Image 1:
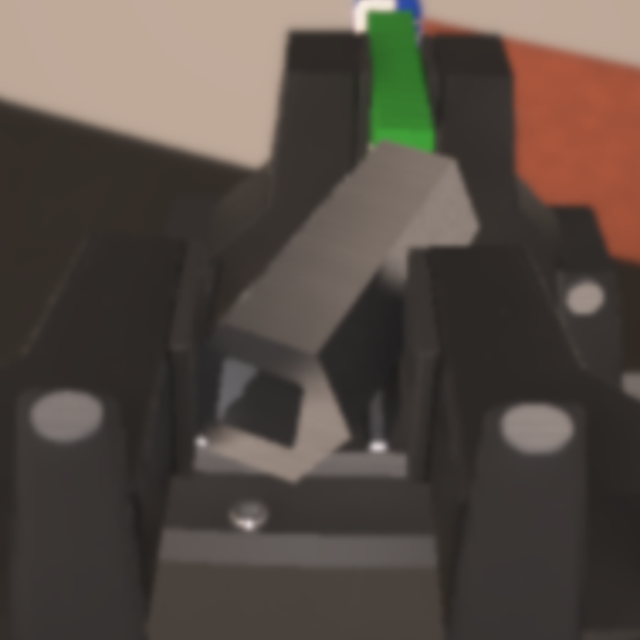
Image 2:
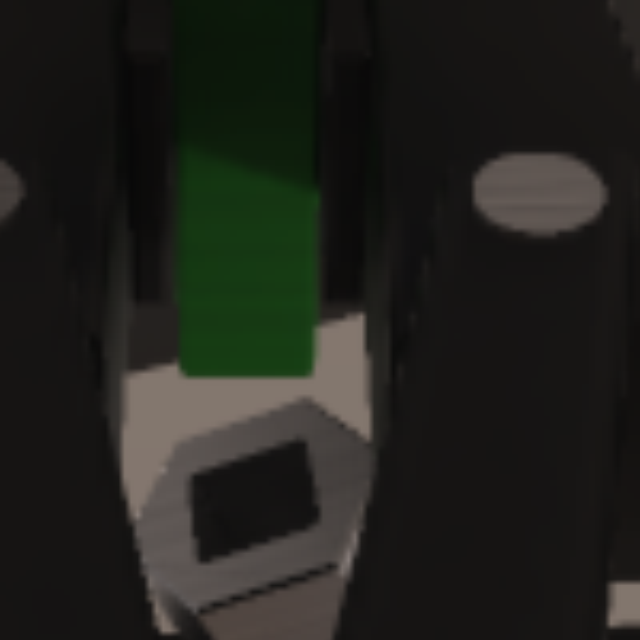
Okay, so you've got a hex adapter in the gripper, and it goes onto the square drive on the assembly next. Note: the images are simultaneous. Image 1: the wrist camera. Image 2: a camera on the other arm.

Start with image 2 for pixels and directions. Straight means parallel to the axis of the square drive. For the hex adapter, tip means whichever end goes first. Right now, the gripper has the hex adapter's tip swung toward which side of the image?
Left
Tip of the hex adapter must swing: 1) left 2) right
2
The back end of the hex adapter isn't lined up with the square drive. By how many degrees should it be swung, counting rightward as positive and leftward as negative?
-22°
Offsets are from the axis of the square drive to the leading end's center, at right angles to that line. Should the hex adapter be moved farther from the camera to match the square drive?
No
